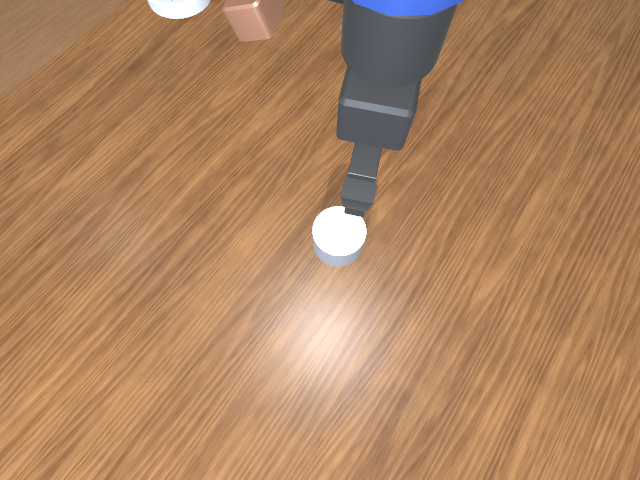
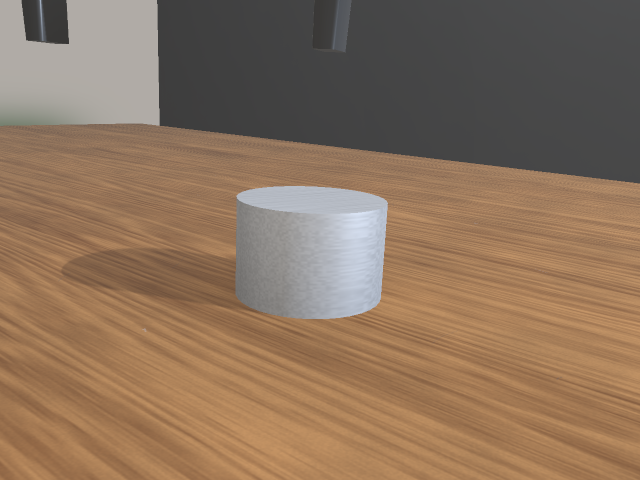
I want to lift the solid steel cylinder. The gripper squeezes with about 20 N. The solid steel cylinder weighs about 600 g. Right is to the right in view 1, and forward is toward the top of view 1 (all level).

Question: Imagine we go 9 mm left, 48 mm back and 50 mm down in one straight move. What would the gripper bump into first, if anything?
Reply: Nothing
